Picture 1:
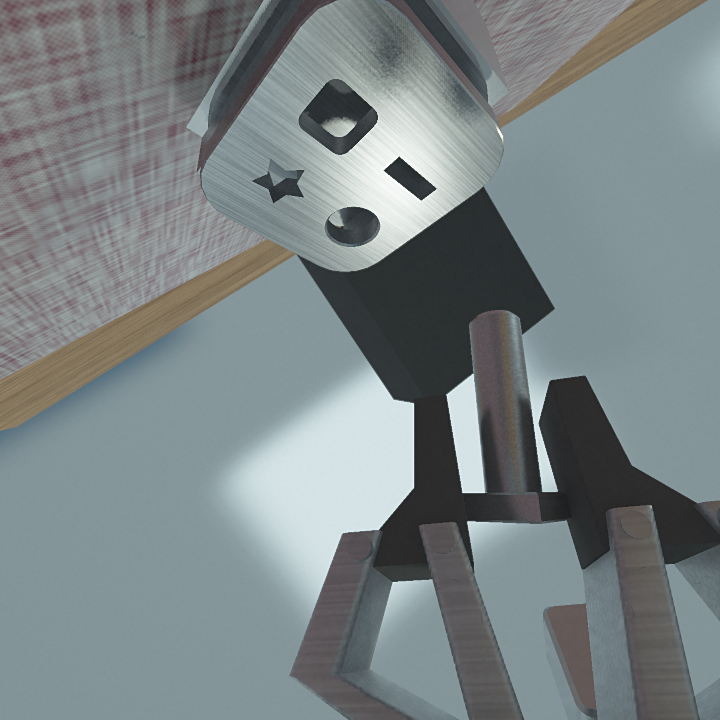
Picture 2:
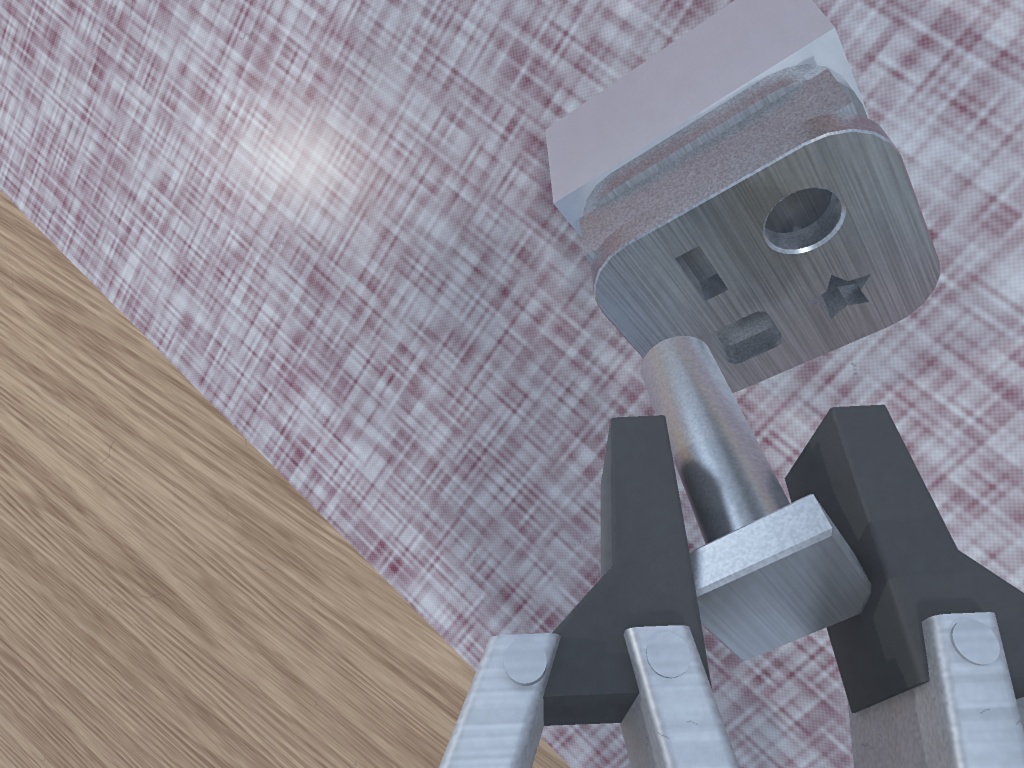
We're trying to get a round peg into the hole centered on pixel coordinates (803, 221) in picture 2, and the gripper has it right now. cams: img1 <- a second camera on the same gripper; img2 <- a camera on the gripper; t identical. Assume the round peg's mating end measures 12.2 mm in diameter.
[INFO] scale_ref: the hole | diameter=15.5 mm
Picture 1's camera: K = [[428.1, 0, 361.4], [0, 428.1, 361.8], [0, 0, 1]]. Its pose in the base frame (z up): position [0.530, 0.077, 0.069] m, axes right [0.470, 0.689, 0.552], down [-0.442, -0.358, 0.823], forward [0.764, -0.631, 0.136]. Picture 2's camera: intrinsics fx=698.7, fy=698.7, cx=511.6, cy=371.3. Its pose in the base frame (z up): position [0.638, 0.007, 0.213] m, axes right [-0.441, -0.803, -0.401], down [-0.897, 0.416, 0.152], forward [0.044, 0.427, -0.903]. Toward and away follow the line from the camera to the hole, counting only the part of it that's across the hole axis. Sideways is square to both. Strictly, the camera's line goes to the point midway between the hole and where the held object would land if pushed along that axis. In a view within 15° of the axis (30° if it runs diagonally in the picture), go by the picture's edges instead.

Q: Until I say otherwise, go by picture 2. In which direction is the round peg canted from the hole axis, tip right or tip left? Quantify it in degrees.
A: left, 8 degrees
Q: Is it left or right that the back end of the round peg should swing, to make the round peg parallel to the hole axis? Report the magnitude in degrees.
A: left, 8 degrees
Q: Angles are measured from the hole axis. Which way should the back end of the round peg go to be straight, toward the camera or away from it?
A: Away from the camera, by 5°.
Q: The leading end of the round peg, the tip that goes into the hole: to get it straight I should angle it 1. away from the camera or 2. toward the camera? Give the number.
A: 2
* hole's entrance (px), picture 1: (352, 227)
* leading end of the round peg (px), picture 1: (493, 317)
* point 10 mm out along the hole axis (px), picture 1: (354, 253)
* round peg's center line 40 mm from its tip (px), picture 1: (512, 482)
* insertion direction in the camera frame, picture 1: [-0.06, -0.90, 0.44]
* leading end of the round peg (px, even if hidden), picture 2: (673, 359)
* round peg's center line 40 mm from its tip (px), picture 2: (759, 550)
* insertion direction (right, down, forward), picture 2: [-0.02, -0.74, 0.67]
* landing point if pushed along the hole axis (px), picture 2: (640, 227)
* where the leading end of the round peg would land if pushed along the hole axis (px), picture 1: (467, 206)
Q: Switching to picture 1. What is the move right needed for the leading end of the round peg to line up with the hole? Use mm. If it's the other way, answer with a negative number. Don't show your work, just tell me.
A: -34.2
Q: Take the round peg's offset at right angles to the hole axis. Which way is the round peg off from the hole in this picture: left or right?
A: right
